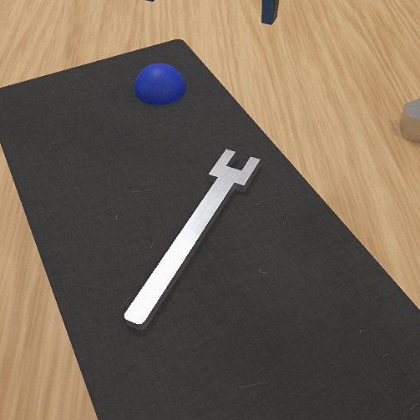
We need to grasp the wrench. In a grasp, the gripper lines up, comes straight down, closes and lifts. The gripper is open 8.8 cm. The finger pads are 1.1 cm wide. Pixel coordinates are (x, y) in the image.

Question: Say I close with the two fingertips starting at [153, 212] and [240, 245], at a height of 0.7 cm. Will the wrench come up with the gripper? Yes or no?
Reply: Yes
